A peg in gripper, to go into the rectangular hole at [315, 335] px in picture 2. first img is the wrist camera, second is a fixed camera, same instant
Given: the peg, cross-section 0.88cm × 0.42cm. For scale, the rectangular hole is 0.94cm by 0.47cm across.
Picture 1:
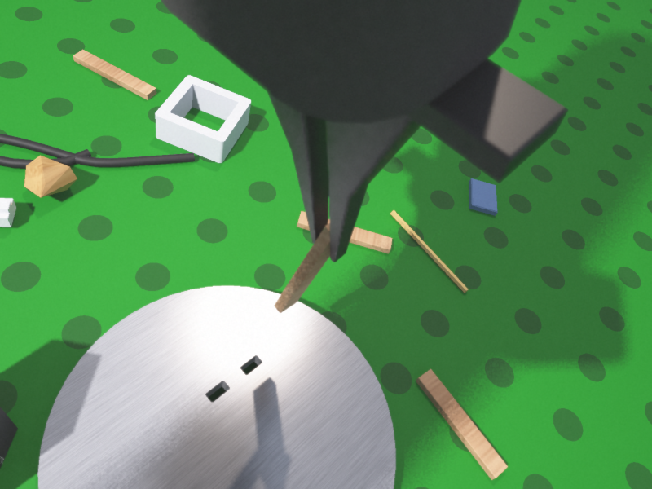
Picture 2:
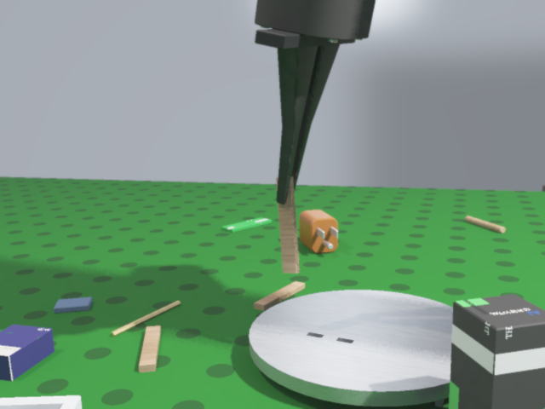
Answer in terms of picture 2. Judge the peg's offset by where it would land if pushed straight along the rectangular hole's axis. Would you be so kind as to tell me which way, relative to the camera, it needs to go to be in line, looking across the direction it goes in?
Toward the camera

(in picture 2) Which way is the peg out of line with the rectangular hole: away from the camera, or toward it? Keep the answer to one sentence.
It is out of line away from the camera.

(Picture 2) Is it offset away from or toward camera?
Away

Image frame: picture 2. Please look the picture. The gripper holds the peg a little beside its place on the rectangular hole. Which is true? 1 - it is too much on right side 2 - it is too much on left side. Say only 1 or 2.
2

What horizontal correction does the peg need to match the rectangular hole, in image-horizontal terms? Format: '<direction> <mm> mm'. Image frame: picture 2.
right 12.8 mm

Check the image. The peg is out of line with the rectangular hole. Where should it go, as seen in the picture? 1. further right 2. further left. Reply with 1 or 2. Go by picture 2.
1

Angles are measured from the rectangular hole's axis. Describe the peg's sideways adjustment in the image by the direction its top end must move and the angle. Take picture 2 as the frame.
Right, 2.9°

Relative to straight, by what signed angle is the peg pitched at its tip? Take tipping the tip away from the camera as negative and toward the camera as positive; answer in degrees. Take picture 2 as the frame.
+8.2°

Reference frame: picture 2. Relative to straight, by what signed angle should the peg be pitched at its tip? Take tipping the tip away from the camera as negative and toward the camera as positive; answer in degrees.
-8.2°

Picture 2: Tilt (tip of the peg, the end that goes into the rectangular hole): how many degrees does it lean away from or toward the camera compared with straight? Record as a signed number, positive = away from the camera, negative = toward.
-8.2°
